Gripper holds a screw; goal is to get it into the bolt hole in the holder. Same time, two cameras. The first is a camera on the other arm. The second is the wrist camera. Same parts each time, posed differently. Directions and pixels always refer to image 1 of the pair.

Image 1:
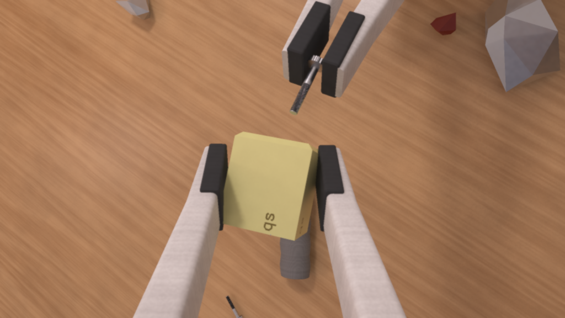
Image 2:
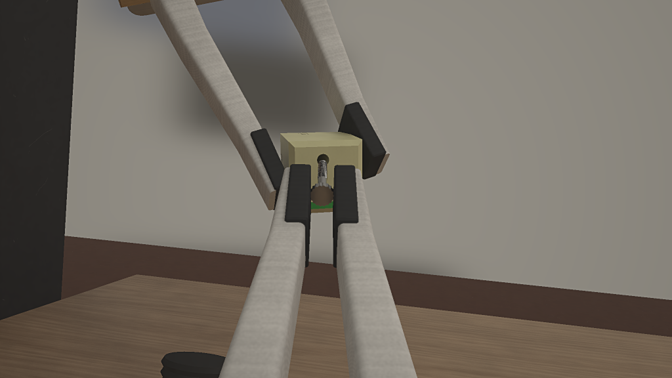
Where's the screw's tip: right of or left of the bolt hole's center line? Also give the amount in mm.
right, 1.8 mm
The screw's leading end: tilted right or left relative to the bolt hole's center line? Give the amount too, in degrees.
left, 13.8 deg
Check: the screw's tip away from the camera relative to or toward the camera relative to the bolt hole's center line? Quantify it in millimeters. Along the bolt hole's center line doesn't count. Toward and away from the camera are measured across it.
toward, 0.6 mm
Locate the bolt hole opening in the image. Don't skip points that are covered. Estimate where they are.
[282, 139]
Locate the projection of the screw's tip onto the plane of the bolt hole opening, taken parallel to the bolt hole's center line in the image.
[287, 140]

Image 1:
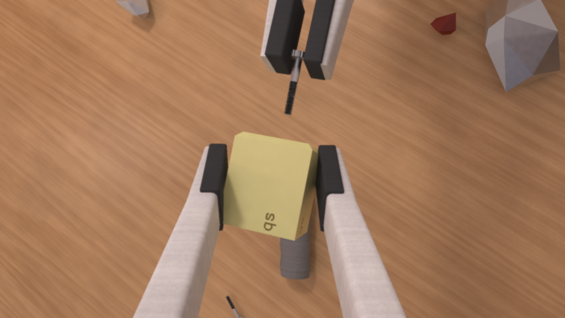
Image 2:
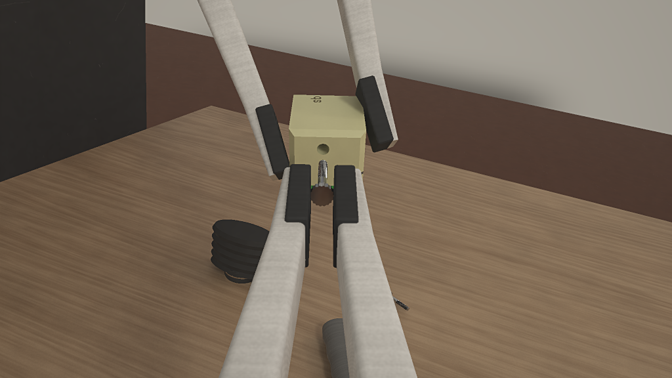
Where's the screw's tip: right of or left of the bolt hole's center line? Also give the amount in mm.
right, 0.1 mm
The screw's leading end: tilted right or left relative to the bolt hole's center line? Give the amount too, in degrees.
right, 0.5 deg
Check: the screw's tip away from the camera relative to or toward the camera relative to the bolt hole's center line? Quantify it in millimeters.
away, 0.6 mm
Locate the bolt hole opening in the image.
[282, 139]
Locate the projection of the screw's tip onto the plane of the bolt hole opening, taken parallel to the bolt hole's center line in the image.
[282, 139]
